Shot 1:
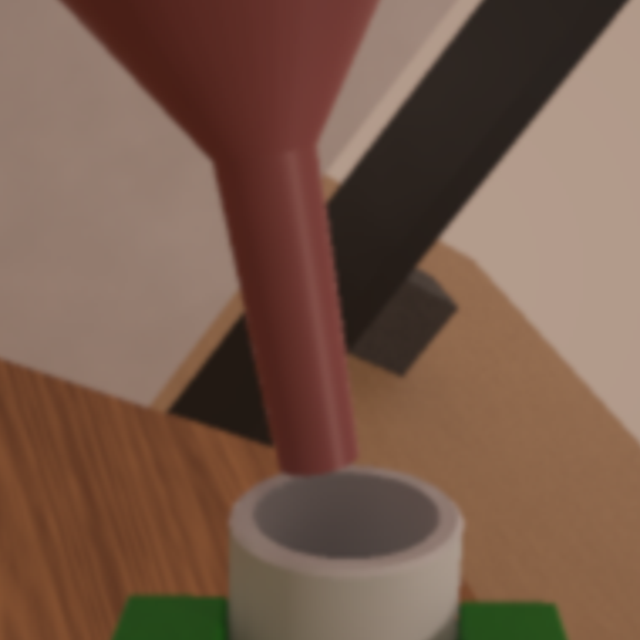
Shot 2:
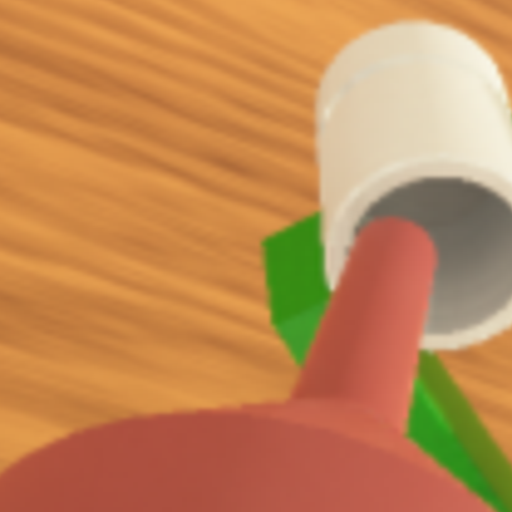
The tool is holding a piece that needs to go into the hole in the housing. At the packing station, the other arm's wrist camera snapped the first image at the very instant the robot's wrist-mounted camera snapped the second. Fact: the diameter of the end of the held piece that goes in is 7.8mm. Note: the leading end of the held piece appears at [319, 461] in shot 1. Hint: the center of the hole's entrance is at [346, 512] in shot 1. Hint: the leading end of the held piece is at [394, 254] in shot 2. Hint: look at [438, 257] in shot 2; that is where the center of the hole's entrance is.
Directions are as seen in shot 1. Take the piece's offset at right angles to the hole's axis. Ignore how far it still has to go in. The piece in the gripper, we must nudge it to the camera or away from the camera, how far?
To the camera, 3 mm.
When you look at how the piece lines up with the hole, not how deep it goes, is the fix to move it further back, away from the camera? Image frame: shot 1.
No
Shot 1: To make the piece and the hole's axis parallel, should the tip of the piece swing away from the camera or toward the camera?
Away
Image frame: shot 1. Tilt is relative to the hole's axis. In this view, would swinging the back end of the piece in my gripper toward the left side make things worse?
Yes
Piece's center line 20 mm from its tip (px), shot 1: [274, 206]
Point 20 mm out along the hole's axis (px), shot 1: [355, 253]
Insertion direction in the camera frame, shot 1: [-0.04, 0.97, 0.25]
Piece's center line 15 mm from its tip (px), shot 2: [361, 367]
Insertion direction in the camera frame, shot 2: [0.00, -0.42, 0.91]
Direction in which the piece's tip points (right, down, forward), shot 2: [0.21, -0.42, 0.88]
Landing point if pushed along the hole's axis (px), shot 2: [391, 237]
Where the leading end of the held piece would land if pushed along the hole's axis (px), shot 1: [318, 491]
